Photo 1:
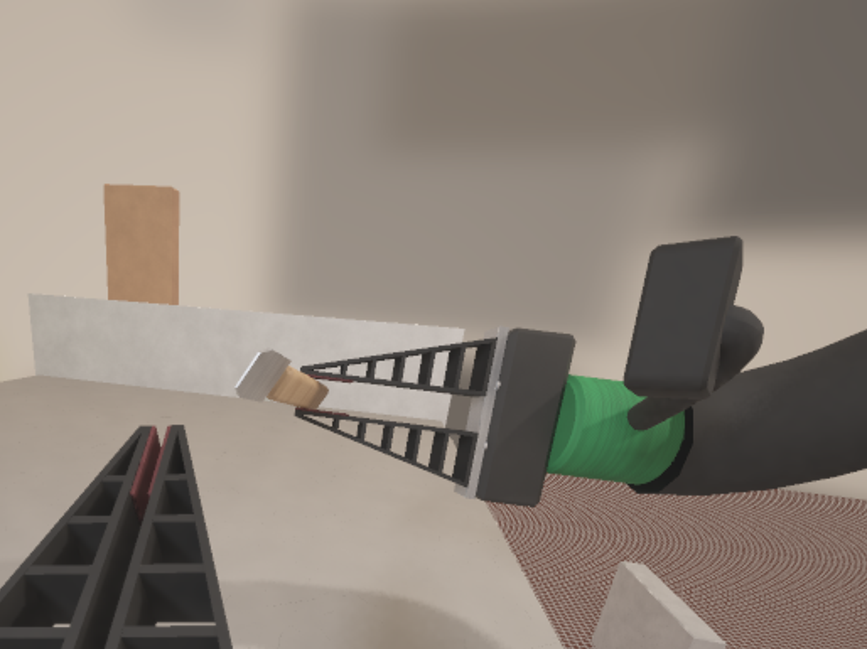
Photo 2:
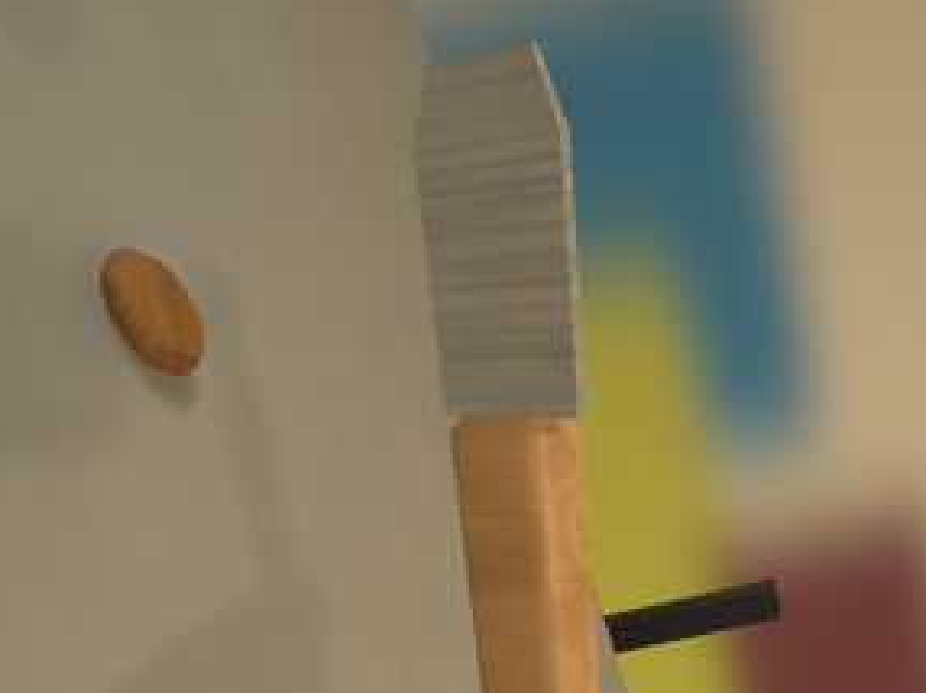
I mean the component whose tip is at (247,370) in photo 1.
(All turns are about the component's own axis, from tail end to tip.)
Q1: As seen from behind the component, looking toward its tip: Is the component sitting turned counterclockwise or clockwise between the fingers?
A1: counterclockwise
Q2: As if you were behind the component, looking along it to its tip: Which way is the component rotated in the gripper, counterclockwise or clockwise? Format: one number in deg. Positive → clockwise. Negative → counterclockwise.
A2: -29
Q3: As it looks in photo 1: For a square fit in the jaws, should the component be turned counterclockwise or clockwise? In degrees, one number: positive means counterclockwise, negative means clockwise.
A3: 29
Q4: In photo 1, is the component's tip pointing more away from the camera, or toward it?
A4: toward
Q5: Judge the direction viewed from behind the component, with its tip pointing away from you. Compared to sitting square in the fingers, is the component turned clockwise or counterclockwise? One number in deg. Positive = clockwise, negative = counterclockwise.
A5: -29
